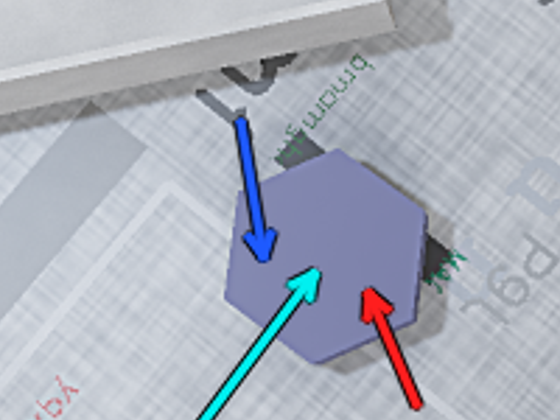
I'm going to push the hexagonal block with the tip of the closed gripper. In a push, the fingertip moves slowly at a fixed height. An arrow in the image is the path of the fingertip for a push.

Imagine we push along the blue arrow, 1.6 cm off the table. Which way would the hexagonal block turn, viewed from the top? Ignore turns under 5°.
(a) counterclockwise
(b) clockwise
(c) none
a

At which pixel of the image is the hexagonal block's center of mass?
(328, 257)
